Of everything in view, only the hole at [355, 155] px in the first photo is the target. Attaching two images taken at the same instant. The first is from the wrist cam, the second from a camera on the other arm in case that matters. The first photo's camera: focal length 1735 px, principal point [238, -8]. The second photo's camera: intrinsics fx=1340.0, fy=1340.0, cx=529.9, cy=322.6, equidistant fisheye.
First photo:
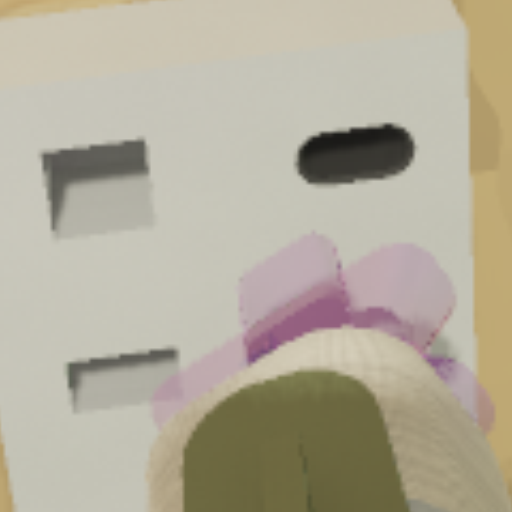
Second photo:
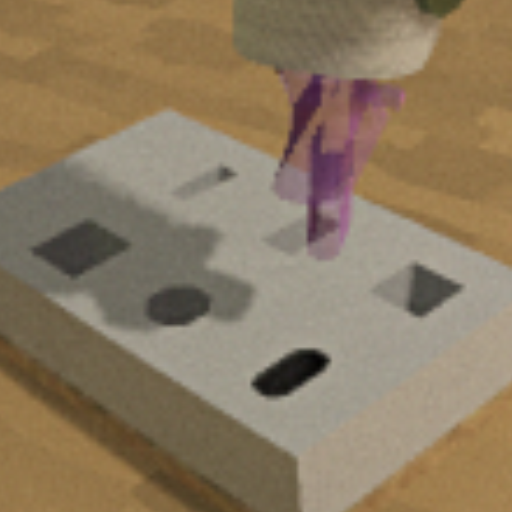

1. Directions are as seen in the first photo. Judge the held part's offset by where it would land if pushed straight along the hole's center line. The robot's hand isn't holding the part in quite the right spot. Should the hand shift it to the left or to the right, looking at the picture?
It should shift it to the right.
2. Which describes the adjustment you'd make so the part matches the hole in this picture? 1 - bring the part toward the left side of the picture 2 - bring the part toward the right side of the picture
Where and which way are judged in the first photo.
2
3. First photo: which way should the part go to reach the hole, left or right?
right
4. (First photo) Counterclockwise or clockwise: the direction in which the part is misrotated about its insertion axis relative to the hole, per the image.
counterclockwise
